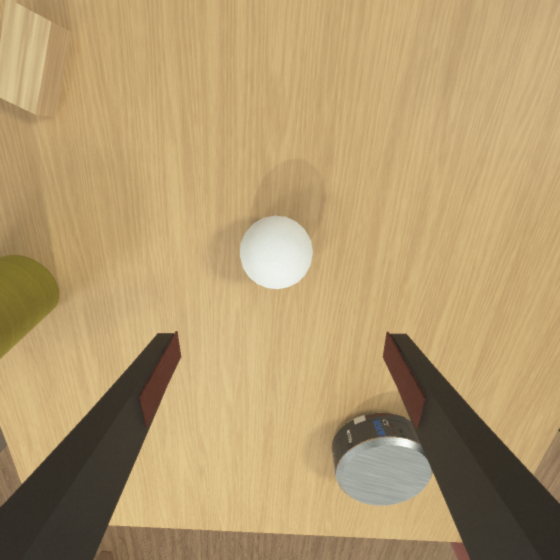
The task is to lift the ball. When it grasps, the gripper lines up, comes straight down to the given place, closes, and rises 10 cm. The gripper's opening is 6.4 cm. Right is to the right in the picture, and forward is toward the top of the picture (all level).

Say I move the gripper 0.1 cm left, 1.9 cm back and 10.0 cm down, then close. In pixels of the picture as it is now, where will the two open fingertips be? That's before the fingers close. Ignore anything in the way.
(228, 277) and (331, 277)

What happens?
It slips out of the fingers as they lift.

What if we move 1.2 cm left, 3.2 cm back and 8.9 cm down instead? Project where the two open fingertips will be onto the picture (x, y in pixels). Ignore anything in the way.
(209, 303) and (314, 304)

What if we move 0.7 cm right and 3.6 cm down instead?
(222, 294) and (375, 294)
